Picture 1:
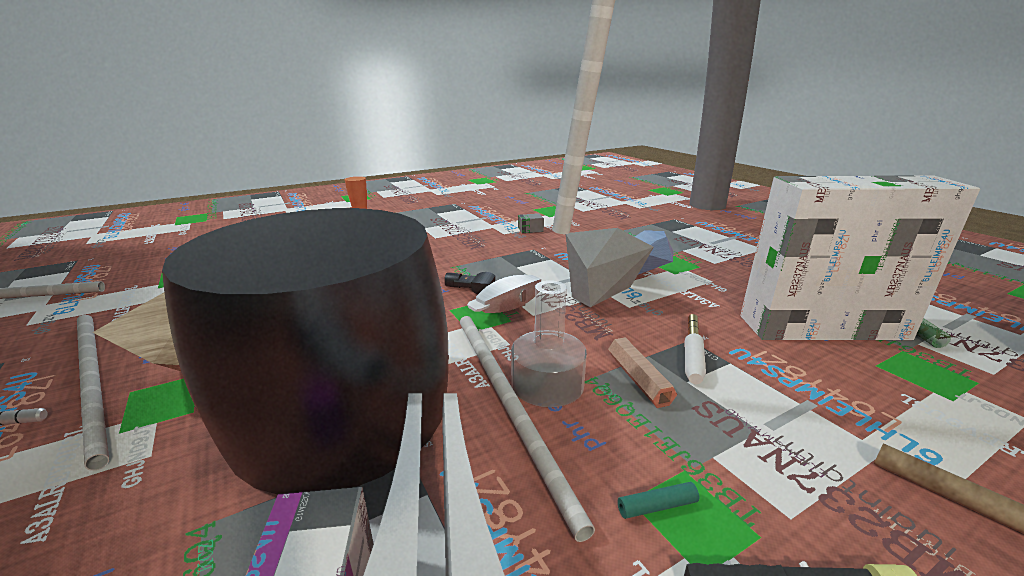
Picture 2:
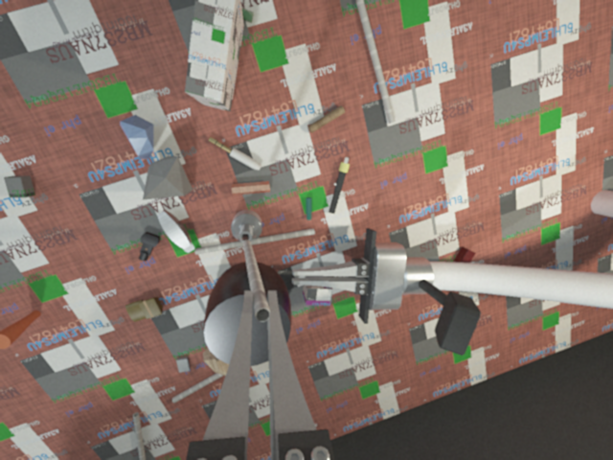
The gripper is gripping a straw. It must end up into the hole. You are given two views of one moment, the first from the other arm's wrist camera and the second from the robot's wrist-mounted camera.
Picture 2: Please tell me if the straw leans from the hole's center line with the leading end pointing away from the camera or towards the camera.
away
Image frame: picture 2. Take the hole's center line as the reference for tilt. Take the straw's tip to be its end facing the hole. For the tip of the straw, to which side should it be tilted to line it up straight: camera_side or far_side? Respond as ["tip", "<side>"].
["tip", "camera_side"]
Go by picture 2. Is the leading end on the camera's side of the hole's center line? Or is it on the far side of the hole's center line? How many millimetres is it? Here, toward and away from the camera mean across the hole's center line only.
3.2 mm to the camera's side
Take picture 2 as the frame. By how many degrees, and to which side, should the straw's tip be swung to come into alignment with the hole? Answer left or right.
4 degrees, right
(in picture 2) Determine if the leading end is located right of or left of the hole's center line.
right
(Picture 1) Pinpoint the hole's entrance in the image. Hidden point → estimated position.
(551, 286)
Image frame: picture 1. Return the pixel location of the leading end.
(560, 230)
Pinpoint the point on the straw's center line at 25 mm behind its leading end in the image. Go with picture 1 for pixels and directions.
(570, 176)
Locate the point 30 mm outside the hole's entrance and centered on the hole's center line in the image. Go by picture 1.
(553, 227)
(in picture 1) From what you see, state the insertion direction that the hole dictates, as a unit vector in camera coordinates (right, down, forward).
[0.01, 0.90, 0.44]
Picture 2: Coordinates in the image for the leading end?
(246, 243)
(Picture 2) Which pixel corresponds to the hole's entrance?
(245, 237)
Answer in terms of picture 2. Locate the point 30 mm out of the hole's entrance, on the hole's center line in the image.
(244, 246)
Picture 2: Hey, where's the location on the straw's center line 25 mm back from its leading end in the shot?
(248, 249)
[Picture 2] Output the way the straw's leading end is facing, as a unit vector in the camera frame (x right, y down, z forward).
[-0.25, -0.18, 0.95]
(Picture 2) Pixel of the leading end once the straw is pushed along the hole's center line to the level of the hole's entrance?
(247, 235)
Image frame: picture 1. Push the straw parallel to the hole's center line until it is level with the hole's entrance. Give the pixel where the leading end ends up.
(558, 289)
